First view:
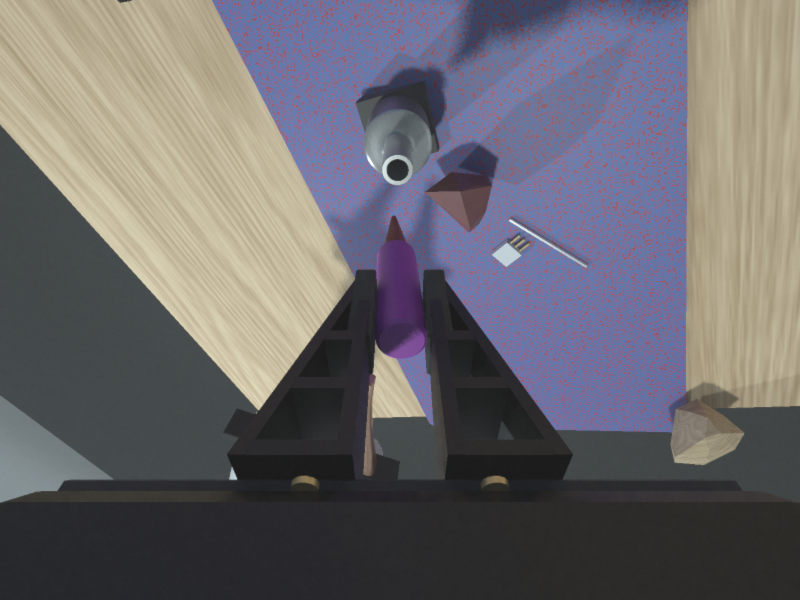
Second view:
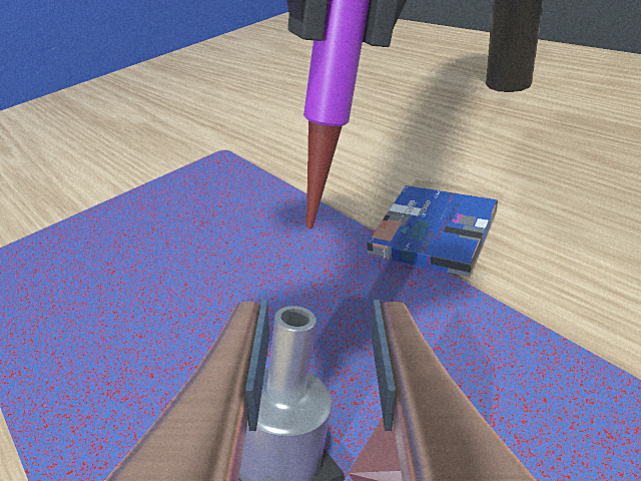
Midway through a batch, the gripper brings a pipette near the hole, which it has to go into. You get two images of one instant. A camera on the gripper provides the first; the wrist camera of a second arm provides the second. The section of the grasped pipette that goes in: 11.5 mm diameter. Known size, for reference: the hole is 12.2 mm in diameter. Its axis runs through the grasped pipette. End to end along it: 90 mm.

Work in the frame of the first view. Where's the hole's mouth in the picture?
x=397, y=170

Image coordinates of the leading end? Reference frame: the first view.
x=393, y=217

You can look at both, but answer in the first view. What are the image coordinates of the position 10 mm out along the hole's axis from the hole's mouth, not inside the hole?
x=397, y=176

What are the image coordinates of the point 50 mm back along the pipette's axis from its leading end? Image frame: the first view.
x=397, y=271

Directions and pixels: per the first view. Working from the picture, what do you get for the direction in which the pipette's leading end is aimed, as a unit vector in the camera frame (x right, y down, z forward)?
[-0.04, -0.55, 0.83]

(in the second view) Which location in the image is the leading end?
x=309, y=227

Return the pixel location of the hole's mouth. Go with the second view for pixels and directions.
x=295, y=317

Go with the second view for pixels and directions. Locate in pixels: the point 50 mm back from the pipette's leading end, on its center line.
x=331, y=85

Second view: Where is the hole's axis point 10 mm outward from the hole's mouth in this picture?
x=298, y=297

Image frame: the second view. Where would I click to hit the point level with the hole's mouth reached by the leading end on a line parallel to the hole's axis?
x=296, y=327

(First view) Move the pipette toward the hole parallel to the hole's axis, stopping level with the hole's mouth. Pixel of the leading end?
x=394, y=181

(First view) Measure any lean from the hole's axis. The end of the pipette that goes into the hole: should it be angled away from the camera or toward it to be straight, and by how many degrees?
Toward the camera, 2.7°

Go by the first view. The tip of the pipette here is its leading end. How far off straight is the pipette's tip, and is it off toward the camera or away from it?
2.7°, away from the camera

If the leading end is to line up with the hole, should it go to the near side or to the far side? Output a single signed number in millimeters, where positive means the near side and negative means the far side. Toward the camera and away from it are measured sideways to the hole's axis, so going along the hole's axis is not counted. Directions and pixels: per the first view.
+6.4

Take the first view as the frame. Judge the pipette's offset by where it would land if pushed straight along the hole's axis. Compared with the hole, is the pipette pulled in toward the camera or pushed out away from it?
Pushed out

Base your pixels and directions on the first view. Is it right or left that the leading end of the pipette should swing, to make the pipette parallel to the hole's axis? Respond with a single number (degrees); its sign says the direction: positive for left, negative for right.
-2.1

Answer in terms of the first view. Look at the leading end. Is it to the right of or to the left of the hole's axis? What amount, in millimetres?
left, 1.4 mm

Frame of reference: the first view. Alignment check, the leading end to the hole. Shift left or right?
right

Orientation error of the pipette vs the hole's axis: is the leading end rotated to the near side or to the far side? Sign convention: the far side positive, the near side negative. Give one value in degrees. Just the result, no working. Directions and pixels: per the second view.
-3.3

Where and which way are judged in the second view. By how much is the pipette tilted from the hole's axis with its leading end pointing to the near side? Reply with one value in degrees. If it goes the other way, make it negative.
+3.3
